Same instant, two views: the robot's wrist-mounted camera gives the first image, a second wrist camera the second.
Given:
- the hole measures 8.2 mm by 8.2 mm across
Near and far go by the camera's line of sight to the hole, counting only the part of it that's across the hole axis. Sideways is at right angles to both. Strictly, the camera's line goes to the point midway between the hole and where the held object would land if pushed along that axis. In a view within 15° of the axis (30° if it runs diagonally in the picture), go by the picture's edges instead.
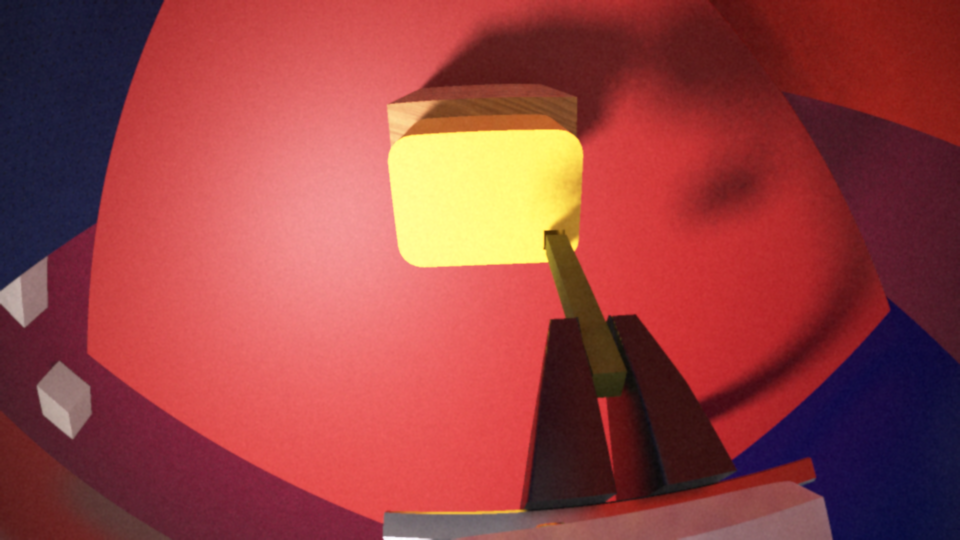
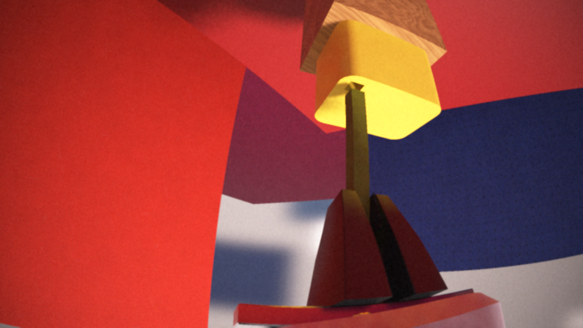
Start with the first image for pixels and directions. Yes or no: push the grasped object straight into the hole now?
Yes. It's lined up and straight, so push it straight in.
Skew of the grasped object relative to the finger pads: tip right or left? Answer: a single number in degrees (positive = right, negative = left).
0
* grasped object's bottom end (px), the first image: (555, 244)
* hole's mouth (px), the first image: (554, 239)
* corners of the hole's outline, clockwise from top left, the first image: (543, 230), (565, 229), (564, 249), (543, 249)
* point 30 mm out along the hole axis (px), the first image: (569, 278)
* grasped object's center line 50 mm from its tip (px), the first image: (585, 321)
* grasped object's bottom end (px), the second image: (354, 93)
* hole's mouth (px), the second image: (354, 87)
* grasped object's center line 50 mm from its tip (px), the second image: (357, 190)
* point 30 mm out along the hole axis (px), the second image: (356, 139)
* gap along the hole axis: 4.2 mm
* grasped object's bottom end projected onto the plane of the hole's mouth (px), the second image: (354, 87)
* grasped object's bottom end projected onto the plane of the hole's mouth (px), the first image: (554, 239)
